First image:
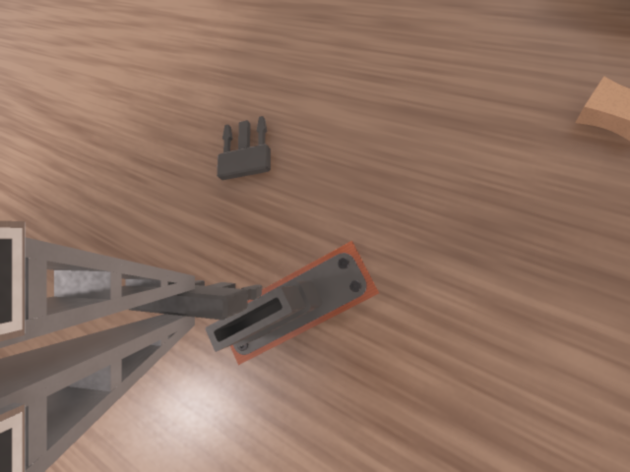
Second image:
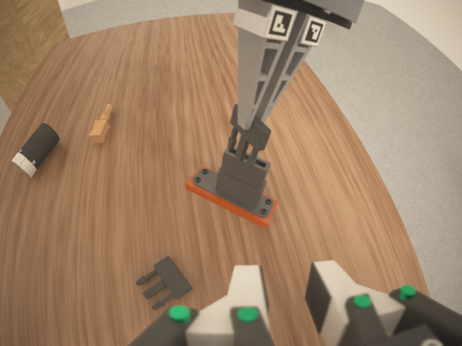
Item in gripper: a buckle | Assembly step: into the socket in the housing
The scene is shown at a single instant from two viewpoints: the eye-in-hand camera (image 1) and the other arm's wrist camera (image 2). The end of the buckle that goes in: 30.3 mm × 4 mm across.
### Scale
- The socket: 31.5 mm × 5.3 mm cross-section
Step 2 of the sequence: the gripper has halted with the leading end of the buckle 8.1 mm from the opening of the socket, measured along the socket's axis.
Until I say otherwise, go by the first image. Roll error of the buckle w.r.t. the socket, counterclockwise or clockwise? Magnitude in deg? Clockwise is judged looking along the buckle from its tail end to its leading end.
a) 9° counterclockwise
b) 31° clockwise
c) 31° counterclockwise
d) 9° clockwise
b
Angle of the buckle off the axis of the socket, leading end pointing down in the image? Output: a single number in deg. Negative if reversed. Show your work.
Leading end at (229, 287)
30 mm back along its center line: (185, 300)
If it were straight, that would be at (185, 291)
The difference has a component of 8.6 px down in the image
At about 3.23 px/mm, that's 8.6 / 3.23 = 2.7 mm
Its tail end leans asin(2.7 / 30) = 5° that way, so its leading end points up in the image
So: -5
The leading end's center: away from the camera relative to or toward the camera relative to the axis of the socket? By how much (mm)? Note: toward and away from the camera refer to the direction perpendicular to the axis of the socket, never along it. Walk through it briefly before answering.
The first image: leading end at (229, 287), socket at (247, 320)
The second image: leading end at (239, 158), socket at (247, 157)
Let g be the gap along the axis, d the offset away from the first image's camera, and s the offset downward in the first image
s ≈ -13.8 mm
In the first image it looks 3.6 mm out along the axis: 0.41 g + 0.9 d + 0.1 s = 3.6
In the second image it looks -2.4 mm out along the axis: 0.75 g - 0.34 d + 0.57 s = -2.4
Solving: g = 8.1 mm, d = 1.8 mm
So: Away, 1.8 mm
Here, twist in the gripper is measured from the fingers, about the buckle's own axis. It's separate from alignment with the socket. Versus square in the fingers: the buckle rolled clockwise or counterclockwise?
Clockwise
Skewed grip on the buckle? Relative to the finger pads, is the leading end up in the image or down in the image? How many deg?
0°
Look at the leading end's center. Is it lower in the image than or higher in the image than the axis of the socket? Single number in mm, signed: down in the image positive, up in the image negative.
-13.8
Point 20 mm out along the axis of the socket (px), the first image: (224, 327)
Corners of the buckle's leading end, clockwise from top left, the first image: (197, 279), (262, 285), (261, 295), (197, 290)
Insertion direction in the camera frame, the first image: [0.25, 0.09, 0.96]
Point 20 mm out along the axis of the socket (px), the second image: (252, 137)
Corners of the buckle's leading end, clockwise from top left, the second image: (226, 147), (231, 147), (251, 170), (247, 171)
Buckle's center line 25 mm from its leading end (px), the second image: (247, 130)
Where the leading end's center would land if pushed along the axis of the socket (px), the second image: (237, 166)
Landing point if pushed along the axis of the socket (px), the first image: (238, 286)
